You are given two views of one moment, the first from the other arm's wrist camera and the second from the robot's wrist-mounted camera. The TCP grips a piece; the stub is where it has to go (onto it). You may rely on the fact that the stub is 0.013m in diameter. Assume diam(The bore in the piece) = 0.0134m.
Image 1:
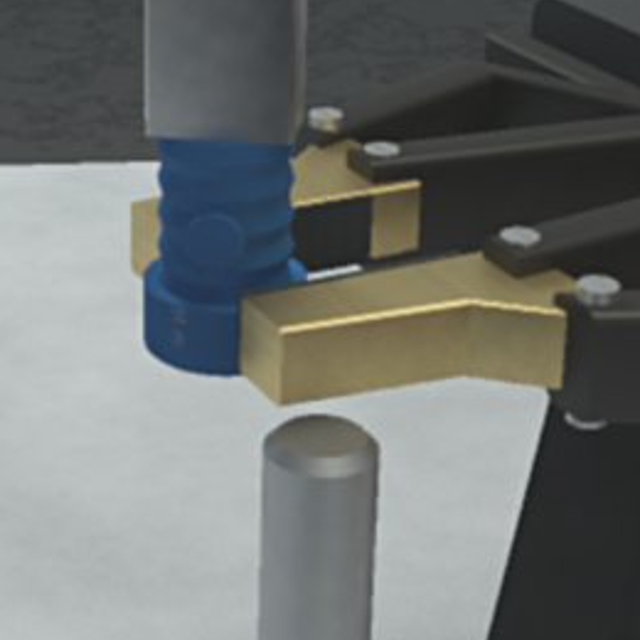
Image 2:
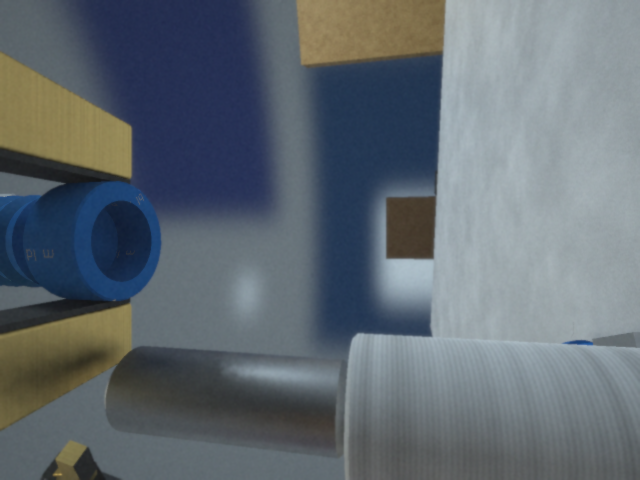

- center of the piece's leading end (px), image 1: (224, 340)
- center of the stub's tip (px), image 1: (321, 435)
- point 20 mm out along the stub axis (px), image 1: (327, 269)
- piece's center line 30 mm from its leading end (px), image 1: (226, 105)
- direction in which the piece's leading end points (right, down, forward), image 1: [0.01, 0.94, 0.35]
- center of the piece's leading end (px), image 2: (124, 241)
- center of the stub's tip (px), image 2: (128, 386)
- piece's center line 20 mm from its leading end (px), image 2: (27, 241)
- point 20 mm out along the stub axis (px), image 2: (29, 377)
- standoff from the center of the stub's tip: 0.8 mm
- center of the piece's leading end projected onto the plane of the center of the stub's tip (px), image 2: (128, 241)
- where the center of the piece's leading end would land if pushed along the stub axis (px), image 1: (224, 346)

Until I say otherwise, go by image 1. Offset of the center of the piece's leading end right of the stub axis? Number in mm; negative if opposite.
-11.4

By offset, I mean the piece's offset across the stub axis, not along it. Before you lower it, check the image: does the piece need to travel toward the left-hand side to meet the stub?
No
